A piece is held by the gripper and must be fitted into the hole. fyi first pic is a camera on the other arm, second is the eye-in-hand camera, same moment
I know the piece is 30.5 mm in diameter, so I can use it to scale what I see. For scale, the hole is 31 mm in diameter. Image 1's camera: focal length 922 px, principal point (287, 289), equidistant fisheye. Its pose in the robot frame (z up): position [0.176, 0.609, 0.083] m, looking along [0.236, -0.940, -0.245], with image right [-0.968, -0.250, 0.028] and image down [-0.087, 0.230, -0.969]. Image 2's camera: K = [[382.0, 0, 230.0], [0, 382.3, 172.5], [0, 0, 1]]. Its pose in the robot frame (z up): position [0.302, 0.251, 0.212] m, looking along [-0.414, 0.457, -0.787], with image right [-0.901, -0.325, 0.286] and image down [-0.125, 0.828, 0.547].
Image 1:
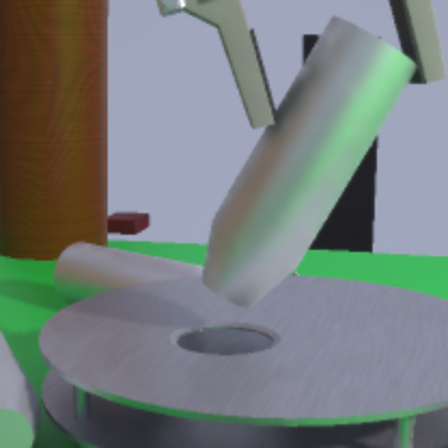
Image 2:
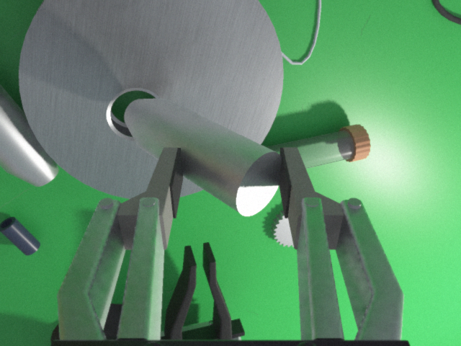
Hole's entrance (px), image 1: (225, 337)
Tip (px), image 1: (226, 292)
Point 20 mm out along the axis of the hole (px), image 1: (225, 275)
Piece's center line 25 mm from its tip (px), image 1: (265, 225)
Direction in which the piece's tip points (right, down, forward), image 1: [-0.51, 0.84, 0.18]
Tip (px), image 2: (138, 114)
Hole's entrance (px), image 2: (137, 115)
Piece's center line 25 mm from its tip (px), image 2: (165, 130)
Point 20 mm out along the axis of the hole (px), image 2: (140, 130)
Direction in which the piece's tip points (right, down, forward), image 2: [-0.71, -0.41, 0.56]
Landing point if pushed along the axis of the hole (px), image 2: (136, 105)
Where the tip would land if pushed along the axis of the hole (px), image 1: (225, 331)

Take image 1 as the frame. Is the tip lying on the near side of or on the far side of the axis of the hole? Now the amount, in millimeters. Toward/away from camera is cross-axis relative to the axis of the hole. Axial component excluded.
Far side, 7 mm

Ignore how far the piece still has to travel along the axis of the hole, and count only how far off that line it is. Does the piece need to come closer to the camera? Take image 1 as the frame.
Yes.
